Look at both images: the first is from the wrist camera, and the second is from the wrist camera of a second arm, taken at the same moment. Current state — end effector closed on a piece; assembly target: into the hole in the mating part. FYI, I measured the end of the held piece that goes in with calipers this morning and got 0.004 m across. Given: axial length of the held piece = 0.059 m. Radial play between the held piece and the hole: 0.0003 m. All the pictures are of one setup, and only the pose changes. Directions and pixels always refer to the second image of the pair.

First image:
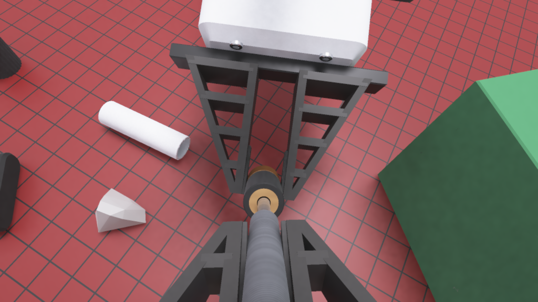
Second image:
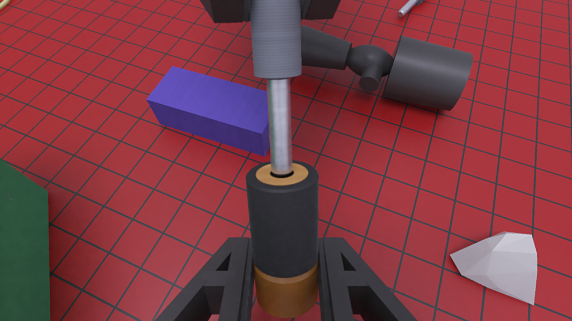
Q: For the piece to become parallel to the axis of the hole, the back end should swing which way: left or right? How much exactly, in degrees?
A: 0°
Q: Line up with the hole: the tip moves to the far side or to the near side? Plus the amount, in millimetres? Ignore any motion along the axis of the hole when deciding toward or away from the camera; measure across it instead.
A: 0.0 mm
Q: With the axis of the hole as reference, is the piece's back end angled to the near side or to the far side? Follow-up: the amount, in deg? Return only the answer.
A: 0°
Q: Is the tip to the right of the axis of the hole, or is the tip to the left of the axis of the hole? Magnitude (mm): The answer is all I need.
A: 0.0 mm
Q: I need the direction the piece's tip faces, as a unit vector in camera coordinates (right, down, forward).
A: [0.03, 0.92, 0.40]
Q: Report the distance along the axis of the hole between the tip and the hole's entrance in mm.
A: 0.2 mm

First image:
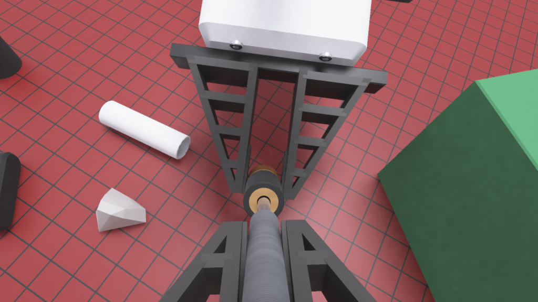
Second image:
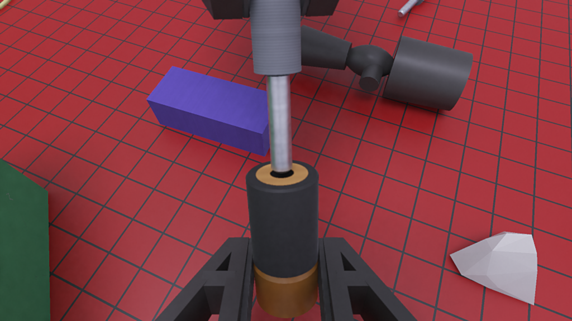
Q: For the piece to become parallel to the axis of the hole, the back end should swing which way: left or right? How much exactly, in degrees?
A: 0°
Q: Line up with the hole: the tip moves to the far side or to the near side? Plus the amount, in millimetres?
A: 0.0 mm
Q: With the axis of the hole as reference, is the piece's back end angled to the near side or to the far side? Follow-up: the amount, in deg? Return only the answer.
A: 0°
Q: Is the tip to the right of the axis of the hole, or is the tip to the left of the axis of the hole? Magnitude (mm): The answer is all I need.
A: 0.0 mm
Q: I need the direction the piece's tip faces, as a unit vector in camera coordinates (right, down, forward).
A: [0.03, 0.92, 0.40]
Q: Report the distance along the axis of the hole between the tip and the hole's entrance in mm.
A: 0.7 mm
